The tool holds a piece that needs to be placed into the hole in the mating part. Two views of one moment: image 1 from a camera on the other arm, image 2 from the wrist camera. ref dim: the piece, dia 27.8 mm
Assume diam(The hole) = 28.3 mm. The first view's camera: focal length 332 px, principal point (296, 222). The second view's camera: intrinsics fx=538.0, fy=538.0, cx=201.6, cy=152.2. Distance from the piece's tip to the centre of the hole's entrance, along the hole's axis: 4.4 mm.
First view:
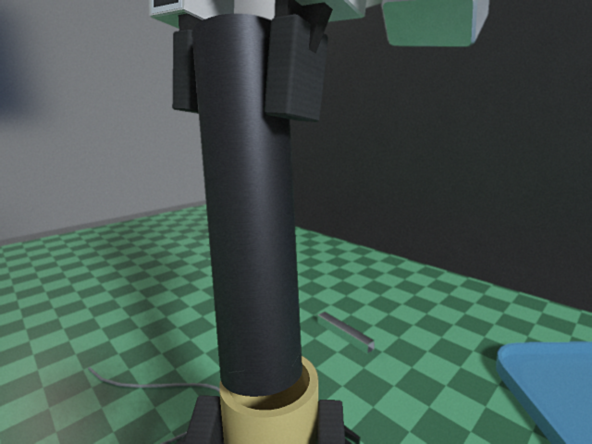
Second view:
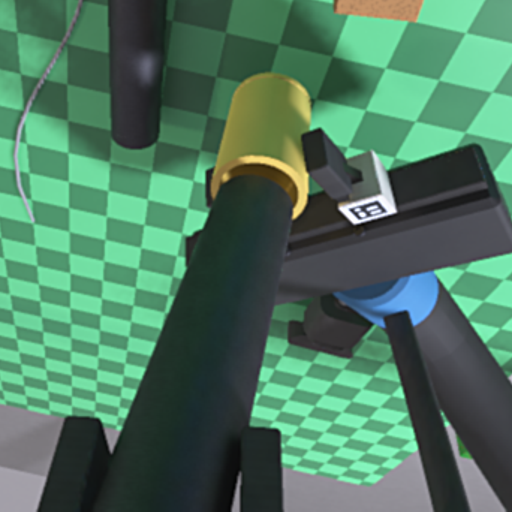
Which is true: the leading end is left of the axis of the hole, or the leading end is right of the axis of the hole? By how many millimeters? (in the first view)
left, 2 mm
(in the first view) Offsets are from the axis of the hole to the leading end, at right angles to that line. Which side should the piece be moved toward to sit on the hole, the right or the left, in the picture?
right
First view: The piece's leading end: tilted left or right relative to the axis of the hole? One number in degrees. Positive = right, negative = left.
1
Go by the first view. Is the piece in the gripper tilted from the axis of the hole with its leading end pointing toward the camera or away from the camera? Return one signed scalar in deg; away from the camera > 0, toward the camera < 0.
-6
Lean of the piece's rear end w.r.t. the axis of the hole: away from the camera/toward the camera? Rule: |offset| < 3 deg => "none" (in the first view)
away
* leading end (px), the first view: (261, 370)
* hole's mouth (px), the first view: (269, 378)
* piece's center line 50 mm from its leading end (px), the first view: (252, 225)
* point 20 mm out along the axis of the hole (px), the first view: (266, 326)
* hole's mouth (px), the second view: (258, 193)
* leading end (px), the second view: (253, 206)
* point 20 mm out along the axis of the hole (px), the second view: (252, 235)
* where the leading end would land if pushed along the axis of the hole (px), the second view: (255, 198)
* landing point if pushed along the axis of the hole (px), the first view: (262, 381)
